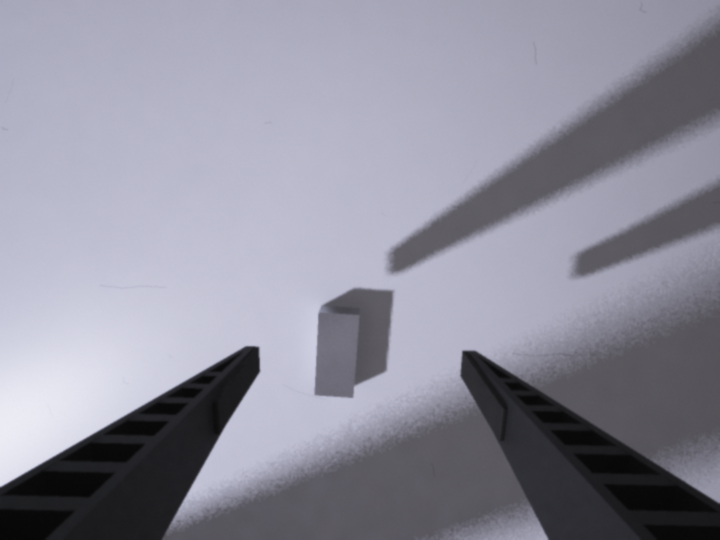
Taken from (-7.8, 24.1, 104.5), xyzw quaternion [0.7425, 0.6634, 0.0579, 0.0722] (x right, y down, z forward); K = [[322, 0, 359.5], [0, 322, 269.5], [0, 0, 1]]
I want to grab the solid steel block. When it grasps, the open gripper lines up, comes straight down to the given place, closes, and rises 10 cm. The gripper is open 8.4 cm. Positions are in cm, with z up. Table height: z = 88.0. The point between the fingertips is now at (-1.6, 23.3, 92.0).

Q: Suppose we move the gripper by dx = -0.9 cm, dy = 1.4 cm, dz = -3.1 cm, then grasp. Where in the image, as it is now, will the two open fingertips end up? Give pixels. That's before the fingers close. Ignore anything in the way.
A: (304, 310) and (469, 313)

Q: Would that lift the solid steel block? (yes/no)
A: no

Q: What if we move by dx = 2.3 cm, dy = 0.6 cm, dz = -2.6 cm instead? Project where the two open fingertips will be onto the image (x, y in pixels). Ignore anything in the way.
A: (295, 376) and (460, 380)

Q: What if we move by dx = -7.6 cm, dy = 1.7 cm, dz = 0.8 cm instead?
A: (262, 163) and (503, 167)

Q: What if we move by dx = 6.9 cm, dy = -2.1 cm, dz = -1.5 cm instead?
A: (252, 474) and (417, 478)

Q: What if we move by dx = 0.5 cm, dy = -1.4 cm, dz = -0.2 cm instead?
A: (230, 370) and (427, 375)
